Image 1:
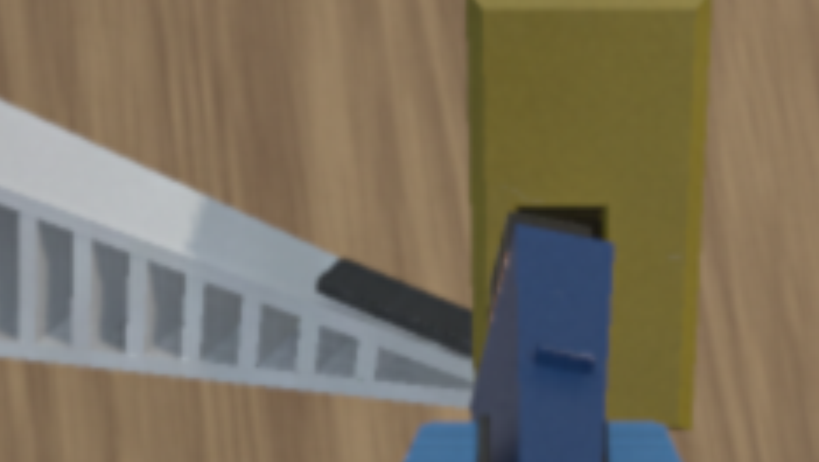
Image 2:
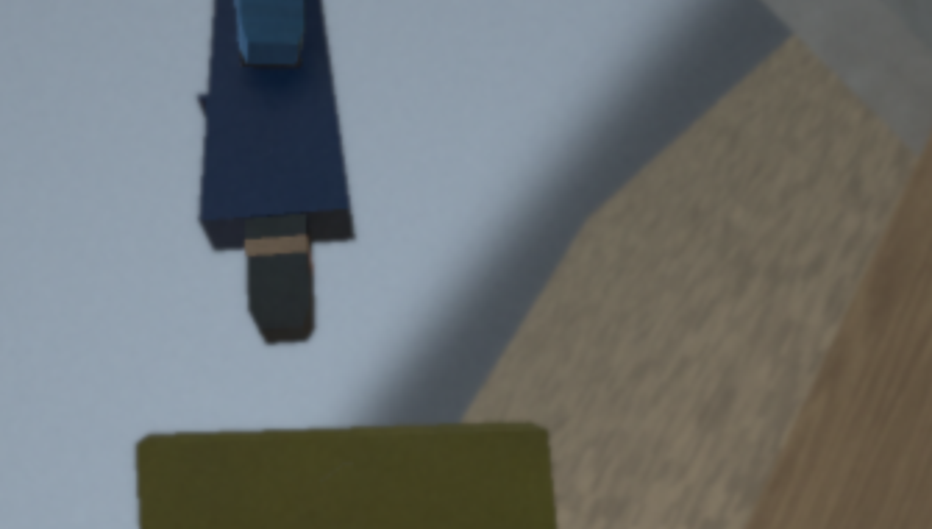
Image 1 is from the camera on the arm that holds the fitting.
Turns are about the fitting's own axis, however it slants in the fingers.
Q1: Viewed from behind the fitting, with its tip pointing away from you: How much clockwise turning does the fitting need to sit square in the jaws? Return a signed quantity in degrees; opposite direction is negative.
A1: -13

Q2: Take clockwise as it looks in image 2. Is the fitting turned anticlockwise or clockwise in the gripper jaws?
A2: anticlockwise

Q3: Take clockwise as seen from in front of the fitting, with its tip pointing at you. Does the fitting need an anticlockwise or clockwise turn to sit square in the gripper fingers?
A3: clockwise

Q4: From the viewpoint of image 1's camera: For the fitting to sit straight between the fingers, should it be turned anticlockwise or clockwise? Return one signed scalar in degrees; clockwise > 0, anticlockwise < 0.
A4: -13
